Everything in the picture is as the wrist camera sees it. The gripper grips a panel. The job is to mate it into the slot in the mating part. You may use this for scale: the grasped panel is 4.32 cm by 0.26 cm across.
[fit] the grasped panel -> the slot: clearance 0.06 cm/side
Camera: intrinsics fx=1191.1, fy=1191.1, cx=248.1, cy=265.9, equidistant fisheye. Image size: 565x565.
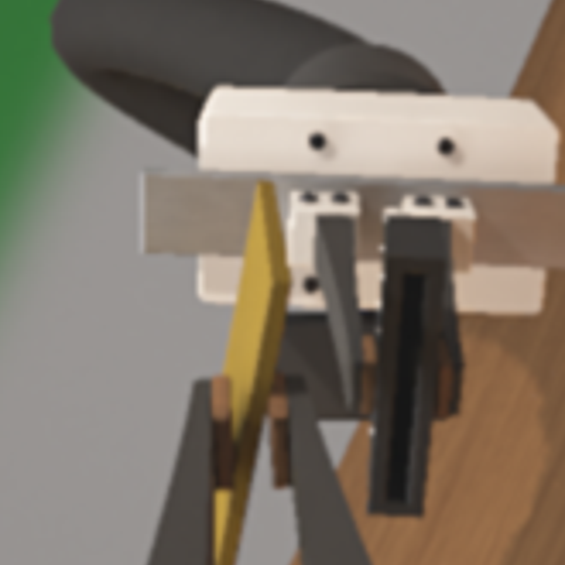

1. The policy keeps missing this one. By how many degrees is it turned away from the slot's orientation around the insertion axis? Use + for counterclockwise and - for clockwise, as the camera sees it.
-8.8°
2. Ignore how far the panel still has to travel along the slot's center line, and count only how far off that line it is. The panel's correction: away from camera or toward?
Away from the camera.
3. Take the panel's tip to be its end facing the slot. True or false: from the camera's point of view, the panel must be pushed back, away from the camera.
True
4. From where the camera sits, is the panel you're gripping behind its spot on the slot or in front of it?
In front
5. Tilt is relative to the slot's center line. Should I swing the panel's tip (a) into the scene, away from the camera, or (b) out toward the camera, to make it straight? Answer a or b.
b
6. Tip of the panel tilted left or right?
Left
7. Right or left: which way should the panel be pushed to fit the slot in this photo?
It should be pushed to the right.
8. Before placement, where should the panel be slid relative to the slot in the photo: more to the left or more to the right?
It should be slid more to the right.
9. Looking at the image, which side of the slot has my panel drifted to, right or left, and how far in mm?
Left, 30.0 mm
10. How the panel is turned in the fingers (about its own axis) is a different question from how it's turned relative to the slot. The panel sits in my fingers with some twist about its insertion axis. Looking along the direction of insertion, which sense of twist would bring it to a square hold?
Counterclockwise
